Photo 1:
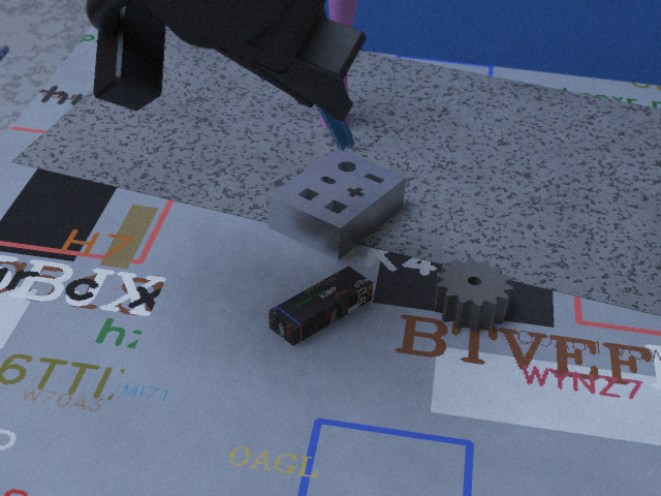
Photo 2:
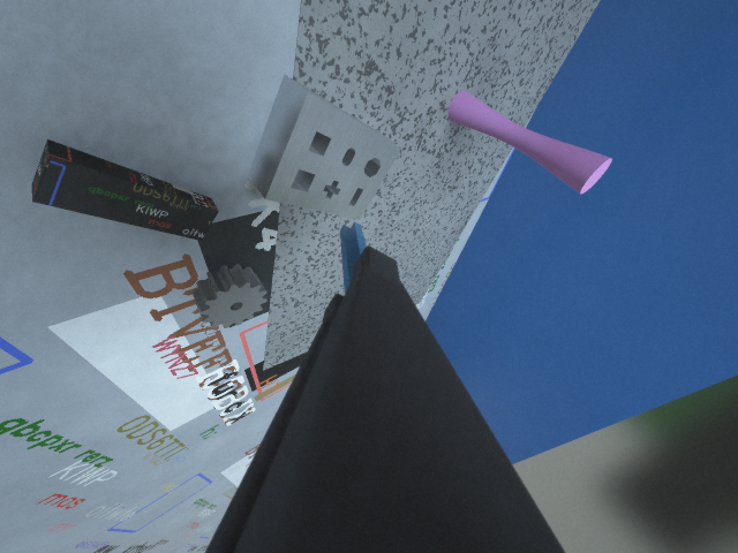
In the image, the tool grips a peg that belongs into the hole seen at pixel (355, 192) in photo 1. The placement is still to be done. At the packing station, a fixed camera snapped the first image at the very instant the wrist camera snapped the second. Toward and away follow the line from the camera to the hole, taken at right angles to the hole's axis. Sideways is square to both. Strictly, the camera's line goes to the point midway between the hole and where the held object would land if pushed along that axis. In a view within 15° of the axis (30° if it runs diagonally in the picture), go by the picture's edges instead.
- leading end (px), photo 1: (345, 142)
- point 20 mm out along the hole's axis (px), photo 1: (357, 163)
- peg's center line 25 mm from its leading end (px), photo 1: (334, 118)
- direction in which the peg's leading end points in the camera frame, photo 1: [0.26, 0.40, 0.88]
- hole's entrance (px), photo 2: (332, 189)
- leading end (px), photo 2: (351, 232)
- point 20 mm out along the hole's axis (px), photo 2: (351, 209)
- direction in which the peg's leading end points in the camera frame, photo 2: [-0.11, -0.56, 0.82]
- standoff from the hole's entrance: 41.9 mm
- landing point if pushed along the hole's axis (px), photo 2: (307, 185)
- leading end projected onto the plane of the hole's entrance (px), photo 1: (341, 205)
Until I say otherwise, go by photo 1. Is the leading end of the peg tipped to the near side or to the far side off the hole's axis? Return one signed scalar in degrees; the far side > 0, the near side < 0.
29.8
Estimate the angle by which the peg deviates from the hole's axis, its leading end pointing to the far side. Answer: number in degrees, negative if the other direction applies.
29.8
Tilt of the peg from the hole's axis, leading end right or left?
right
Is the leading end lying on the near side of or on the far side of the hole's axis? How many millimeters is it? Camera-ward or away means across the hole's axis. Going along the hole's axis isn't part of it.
near side, 14.5 mm
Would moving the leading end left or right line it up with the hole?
right
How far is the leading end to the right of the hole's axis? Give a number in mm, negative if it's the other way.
-7.5
